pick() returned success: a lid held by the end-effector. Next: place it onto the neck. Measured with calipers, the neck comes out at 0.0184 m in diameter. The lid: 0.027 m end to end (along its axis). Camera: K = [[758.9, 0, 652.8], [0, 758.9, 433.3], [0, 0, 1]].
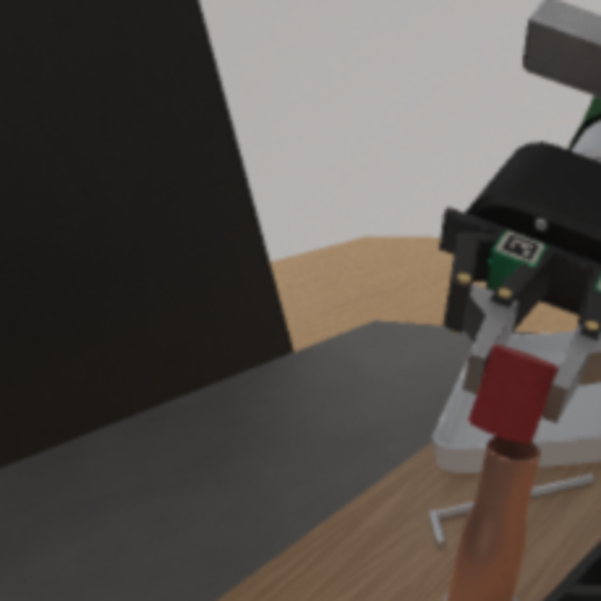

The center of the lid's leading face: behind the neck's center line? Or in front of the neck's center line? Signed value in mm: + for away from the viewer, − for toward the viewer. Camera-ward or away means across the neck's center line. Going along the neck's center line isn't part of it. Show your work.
Leading end at (500, 431), neck at (514, 447)
Gap along the axis ≈ 4.3 mm
Pushed straight on, it lands at (498, 442)
Its miss has a component of 2.3 px away from the viewer
Scale that way ≈ 1.39 px/mm
Offset = 2.3 / 1.39 = 1.7 mm
Final answer: 1.7
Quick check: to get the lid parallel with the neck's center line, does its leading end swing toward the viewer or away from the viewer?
away
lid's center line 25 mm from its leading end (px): (524, 361)
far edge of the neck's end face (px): (516, 435)
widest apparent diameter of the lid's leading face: 68 px
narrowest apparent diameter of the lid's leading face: 13 px
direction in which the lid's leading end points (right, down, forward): [-0.35, 0.93, 0.12]
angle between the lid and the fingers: 55 deg
